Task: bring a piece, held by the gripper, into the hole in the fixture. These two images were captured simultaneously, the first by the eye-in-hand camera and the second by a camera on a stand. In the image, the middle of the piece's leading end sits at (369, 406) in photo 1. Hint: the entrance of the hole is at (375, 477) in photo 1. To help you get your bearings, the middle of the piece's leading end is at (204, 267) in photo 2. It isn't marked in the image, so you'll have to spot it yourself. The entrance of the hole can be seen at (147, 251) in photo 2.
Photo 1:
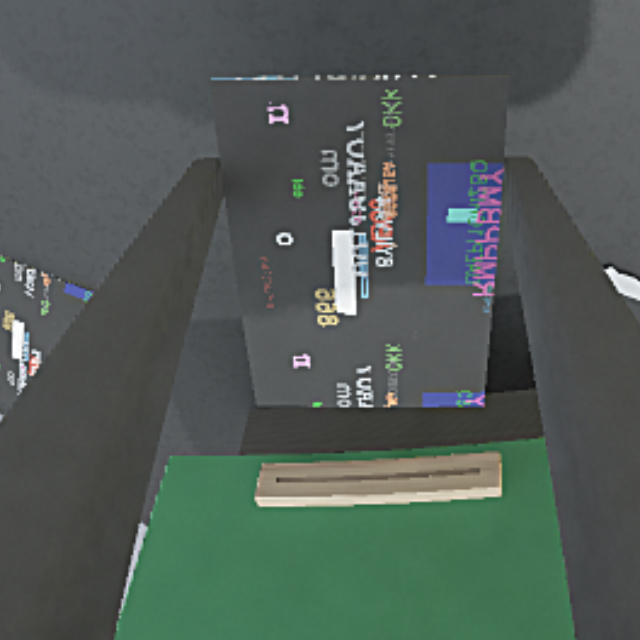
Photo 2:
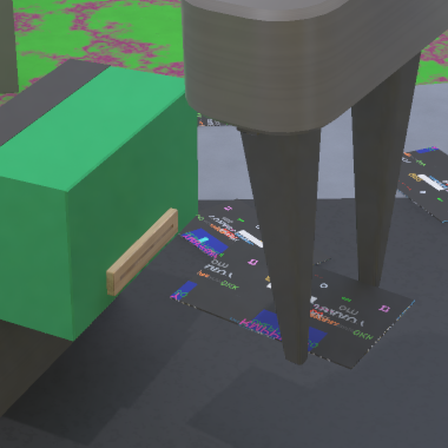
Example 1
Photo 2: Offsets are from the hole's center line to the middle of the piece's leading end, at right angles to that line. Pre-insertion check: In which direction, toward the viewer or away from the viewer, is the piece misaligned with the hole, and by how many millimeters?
Toward the viewer, 5 mm

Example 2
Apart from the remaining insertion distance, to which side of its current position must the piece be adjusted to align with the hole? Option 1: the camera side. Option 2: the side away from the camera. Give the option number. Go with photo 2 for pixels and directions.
2

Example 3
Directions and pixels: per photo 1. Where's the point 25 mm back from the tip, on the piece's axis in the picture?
(366, 330)

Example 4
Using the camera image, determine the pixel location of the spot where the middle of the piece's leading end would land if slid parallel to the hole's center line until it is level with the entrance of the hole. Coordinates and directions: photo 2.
(143, 252)

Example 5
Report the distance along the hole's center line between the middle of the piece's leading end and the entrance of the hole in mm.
31 mm

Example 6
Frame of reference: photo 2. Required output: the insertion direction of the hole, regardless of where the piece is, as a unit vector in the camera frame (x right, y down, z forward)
[-0.82, -0.16, 0.54]

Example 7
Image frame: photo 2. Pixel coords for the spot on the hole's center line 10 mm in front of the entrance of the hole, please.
(167, 256)

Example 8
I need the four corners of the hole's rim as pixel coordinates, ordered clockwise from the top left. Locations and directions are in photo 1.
(278, 477), (478, 467), (478, 473), (277, 482)

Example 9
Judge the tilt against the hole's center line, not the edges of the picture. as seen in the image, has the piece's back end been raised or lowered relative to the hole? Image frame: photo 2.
it's been lowered.

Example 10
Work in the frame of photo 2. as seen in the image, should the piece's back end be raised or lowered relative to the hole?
it should be raised.

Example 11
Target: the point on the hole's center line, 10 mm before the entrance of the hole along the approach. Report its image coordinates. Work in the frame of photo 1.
(368, 454)

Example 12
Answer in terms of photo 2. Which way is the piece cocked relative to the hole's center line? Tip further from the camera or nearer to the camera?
further

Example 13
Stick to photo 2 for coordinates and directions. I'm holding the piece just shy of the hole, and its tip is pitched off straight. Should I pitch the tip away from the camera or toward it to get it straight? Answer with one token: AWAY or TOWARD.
TOWARD

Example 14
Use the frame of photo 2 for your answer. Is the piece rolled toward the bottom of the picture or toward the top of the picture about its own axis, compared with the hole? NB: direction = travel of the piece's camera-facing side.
down

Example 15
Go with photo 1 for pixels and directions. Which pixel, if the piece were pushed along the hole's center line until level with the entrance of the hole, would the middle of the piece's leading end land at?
(391, 481)

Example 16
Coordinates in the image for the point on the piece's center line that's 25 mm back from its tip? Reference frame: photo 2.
(253, 285)

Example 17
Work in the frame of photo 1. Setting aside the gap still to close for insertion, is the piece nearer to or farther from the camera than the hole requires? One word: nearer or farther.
nearer

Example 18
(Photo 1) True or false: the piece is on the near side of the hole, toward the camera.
True
